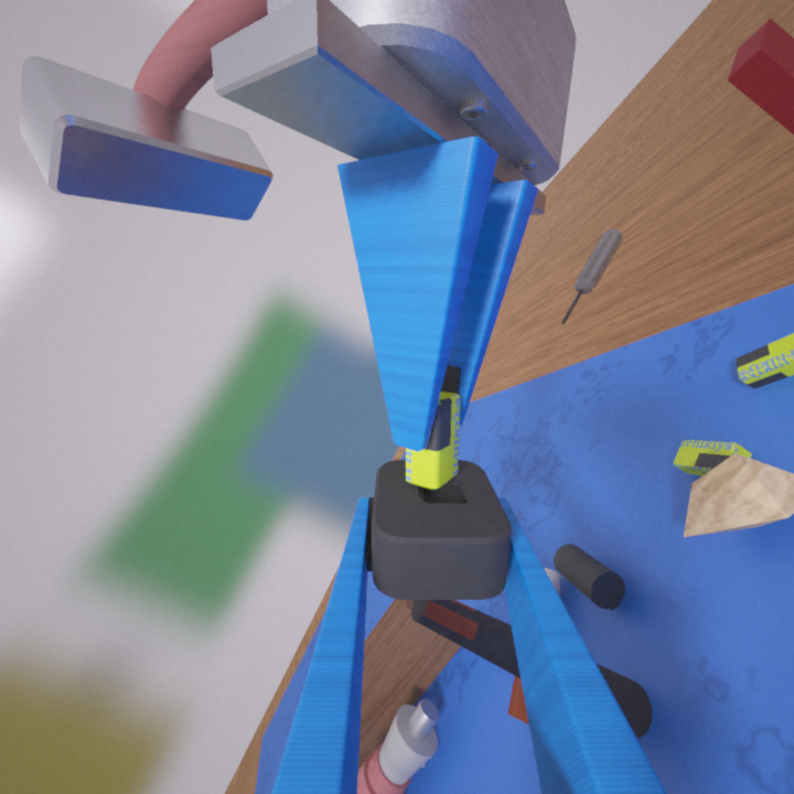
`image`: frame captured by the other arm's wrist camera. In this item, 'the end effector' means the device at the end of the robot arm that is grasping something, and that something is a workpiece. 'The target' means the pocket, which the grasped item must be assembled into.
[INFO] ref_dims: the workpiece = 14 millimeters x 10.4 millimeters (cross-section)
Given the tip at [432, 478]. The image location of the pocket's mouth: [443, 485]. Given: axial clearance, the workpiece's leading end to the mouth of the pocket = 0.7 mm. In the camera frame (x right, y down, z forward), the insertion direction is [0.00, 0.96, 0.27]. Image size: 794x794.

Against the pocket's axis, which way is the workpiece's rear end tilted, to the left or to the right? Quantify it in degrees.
Left, 1 deg
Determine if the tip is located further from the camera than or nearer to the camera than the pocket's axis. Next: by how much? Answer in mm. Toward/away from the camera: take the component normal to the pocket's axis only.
Further, 2.5 mm
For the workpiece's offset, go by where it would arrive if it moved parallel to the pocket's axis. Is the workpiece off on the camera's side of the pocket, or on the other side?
the other side
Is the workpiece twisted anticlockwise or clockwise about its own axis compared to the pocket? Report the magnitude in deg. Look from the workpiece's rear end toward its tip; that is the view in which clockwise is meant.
Clockwise, 35 deg
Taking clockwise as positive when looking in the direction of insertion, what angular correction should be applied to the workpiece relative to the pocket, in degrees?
-35°
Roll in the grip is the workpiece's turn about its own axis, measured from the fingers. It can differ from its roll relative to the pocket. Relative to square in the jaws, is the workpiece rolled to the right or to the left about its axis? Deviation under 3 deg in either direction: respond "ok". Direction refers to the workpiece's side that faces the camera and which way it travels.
ok
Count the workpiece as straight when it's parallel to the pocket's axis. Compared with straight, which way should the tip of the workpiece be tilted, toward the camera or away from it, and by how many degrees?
Away from the camera, 4°
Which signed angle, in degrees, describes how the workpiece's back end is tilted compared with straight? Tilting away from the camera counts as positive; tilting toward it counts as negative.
+4°
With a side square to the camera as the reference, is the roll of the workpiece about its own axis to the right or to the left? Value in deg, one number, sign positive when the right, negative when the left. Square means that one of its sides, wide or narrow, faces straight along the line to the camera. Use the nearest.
-28
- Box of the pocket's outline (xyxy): [421, 473, 468, 500]
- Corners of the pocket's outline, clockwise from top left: [421, 473], [459, 473], [468, 500], [425, 500]
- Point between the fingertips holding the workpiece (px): [430, 435]
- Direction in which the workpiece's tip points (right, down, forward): [0.00, 0.98, 0.20]
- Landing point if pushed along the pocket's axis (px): [432, 480]
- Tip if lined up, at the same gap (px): [443, 483]
